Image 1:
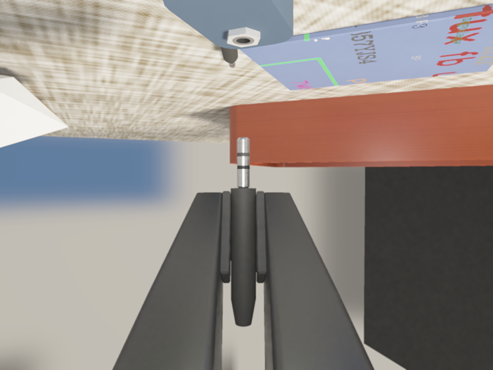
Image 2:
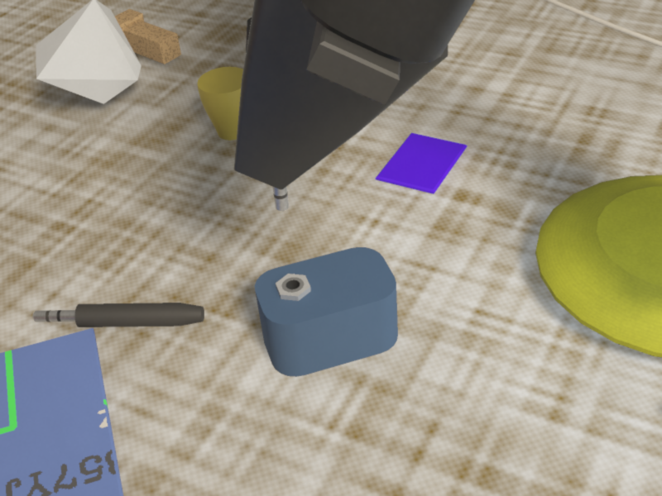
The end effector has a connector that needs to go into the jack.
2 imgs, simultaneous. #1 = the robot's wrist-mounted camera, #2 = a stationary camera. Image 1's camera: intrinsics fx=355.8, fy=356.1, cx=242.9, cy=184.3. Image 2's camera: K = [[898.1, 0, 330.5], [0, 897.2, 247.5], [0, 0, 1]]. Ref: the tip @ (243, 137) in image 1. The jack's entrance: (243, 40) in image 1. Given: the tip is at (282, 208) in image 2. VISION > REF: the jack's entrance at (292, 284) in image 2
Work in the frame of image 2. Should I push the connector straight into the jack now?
Yes. It's lined up and straight, so slide it straight in.
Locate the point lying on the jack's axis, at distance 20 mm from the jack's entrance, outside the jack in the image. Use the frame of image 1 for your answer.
(243, 113)
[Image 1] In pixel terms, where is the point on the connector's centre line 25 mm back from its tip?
(243, 227)
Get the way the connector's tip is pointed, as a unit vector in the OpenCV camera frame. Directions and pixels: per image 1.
[0.00, -1.00, -0.02]
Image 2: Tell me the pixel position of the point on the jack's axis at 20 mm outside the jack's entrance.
(285, 228)
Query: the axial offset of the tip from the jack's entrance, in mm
26.7 mm
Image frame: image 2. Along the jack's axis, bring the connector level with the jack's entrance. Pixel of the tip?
(292, 284)
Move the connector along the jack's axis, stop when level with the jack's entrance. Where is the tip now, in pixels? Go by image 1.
(243, 40)
